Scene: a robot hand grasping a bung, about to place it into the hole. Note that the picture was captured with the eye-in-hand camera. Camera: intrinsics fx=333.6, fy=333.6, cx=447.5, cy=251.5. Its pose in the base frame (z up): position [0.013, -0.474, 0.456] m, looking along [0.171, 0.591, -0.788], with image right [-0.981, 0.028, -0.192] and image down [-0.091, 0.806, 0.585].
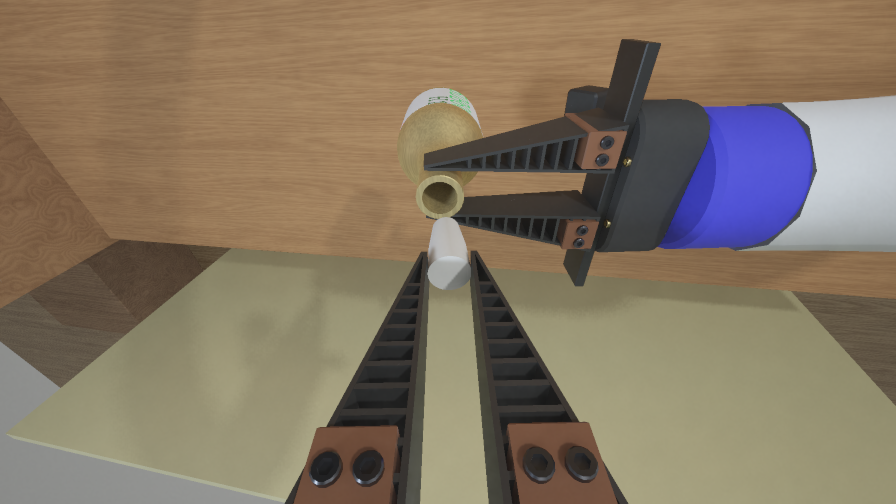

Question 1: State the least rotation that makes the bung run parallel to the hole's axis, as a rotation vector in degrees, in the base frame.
[0, 2, 0]

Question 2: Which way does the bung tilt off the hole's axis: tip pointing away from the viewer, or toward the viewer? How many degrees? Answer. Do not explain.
0 degrees

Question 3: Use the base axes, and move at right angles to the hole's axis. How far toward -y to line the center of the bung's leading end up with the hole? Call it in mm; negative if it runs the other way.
10.9

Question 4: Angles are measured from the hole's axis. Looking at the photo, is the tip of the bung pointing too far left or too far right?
It's pointing too far left.

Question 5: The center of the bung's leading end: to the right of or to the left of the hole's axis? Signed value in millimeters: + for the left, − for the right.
-3.0

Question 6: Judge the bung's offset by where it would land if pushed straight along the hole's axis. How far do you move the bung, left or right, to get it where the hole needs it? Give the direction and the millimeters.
3.0 mm left

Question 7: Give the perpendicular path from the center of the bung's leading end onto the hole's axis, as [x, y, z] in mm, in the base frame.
[2.5, -10.9, 0.5]

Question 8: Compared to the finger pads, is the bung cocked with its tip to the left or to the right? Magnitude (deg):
left, 2 degrees

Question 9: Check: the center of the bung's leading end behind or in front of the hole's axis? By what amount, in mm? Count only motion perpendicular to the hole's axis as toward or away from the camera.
behind, 10.8 mm
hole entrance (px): (439, 198)
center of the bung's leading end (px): (445, 228)
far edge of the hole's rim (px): (439, 213)
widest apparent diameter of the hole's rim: 36 px
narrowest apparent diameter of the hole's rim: 32 px
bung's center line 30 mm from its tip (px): (449, 267)
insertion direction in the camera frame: [-0.01, -0.59, 0.81]
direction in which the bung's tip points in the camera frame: [-0.05, -0.59, 0.81]
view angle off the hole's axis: 27 degrees
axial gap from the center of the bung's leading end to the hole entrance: 10.6 mm
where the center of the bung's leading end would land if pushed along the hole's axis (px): (445, 217)
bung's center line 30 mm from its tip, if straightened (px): (446, 267)
